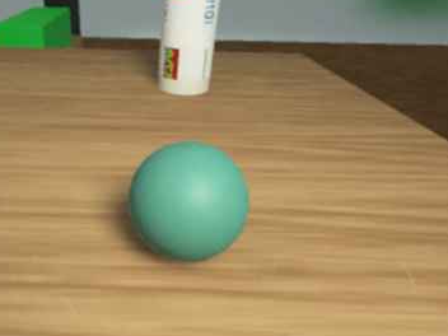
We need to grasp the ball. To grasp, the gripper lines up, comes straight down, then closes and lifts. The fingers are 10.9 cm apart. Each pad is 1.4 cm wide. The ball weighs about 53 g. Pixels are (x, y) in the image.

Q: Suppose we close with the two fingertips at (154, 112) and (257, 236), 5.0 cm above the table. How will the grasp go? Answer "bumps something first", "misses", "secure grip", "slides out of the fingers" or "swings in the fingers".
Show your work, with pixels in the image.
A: Way in: clear.
The fingers overlap it by 0.5 cm from their tips.
They meet a corner or a slope.
That's too steep for friction to hold.
Answer: slides out of the fingers
